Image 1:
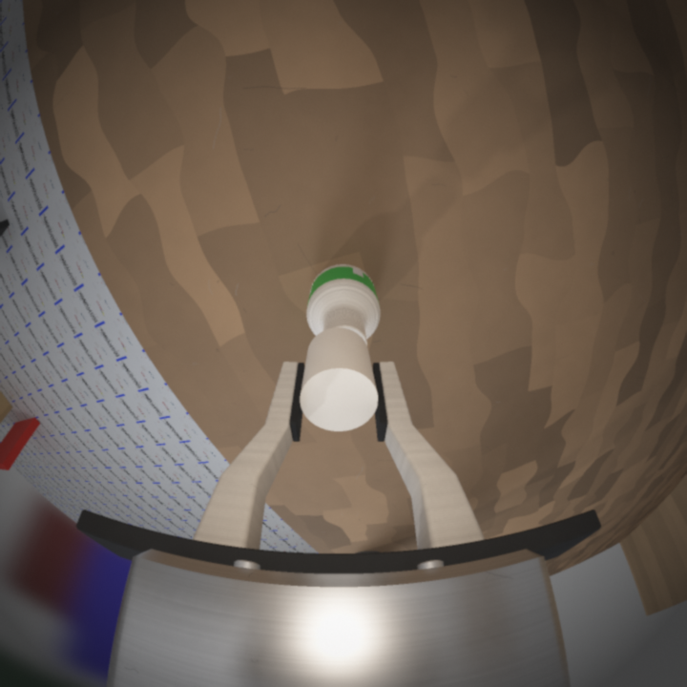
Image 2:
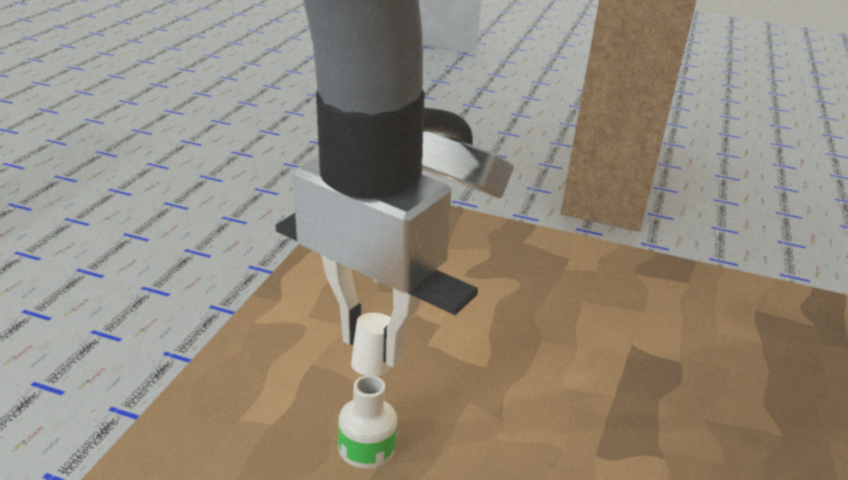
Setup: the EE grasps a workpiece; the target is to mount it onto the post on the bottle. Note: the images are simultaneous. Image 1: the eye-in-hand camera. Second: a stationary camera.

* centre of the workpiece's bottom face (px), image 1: [338, 355]
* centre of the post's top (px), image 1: [344, 346]
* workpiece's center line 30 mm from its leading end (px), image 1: [339, 399]
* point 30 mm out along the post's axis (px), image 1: [346, 392]
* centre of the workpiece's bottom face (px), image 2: [370, 365]
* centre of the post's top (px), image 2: [369, 385]
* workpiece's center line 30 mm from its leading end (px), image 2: [376, 325]
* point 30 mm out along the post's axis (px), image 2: [371, 348]
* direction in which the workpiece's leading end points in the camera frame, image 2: [-0.15, 0.89, 0.43]
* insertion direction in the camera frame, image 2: [-0.07, 0.85, 0.52]
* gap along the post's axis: 12.4 mm
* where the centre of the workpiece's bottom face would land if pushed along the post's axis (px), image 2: [369, 380]
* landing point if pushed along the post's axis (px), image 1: [337, 338]

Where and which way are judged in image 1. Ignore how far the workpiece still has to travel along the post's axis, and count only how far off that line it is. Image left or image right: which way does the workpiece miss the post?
Image left

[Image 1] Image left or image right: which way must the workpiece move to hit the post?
Image right

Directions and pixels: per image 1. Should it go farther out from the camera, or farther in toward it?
Farther out from the camera, 3.8 mm.

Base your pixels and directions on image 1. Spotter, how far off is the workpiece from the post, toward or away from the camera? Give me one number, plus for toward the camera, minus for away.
+3.8 mm

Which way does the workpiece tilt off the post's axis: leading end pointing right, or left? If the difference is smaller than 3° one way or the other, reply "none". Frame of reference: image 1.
none

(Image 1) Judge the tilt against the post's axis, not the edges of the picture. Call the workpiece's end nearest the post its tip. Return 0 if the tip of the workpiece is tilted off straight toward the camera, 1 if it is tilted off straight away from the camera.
1

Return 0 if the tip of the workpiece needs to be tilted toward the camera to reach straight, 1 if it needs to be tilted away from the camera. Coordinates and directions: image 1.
0
